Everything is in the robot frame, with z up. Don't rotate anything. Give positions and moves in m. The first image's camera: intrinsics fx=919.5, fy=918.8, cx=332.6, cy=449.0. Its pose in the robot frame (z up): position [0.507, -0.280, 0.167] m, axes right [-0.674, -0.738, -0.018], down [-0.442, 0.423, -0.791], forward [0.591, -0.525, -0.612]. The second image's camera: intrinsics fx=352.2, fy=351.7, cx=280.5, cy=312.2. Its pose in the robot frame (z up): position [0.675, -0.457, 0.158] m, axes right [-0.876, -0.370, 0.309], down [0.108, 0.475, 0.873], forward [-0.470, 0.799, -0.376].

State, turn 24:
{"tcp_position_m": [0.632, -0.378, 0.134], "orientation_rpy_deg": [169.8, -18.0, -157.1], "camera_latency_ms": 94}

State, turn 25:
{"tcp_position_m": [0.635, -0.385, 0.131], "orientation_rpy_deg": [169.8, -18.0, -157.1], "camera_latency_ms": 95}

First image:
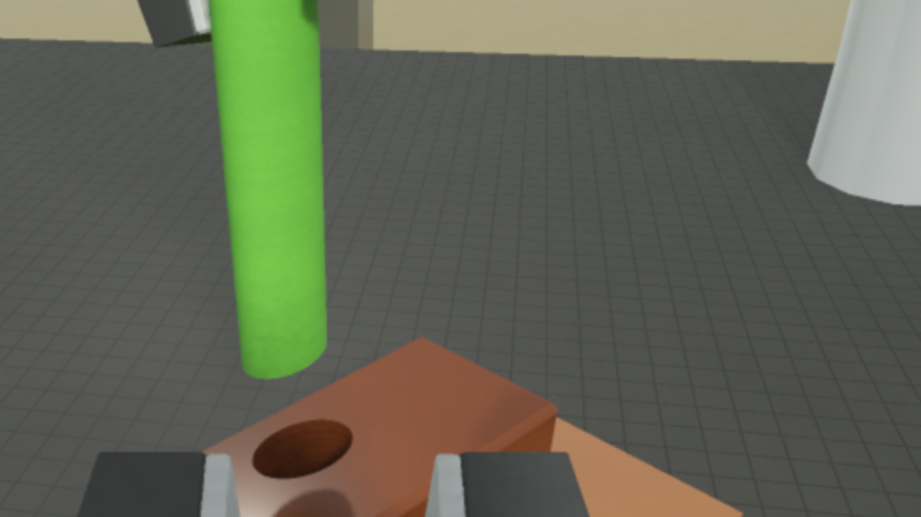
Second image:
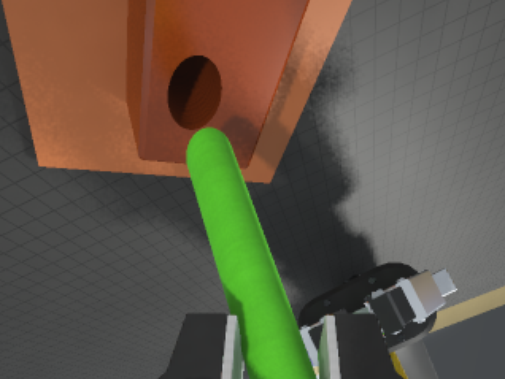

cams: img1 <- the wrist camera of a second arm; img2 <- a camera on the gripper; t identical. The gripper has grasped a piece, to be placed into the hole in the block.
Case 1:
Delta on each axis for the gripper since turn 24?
[0.003, -0.007, -0.003]

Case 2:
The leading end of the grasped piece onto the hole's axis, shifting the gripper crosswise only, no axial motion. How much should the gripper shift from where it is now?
[0.000, -0.003, 0.000]
